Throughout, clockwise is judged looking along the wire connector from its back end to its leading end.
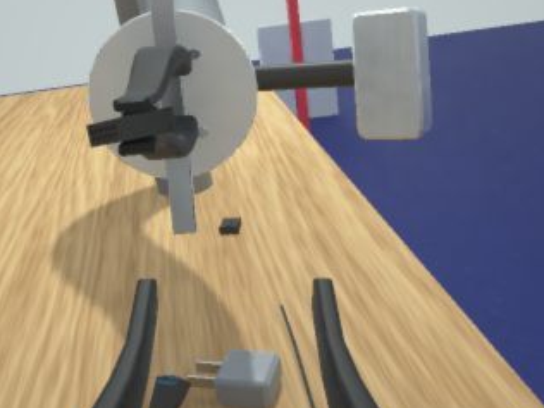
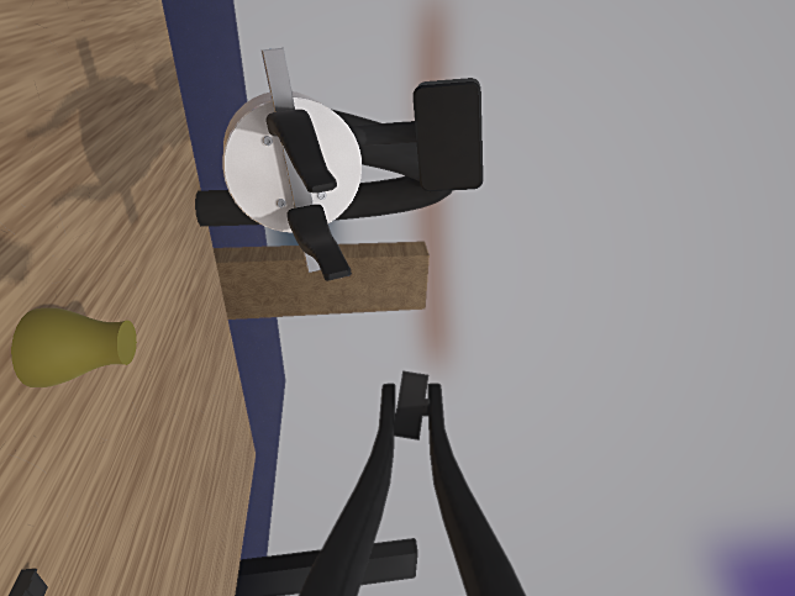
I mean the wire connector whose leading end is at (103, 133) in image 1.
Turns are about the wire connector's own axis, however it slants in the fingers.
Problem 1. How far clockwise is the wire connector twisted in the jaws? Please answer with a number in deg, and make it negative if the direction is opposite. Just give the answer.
9
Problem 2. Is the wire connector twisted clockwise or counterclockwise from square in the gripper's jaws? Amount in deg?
clockwise, 9°
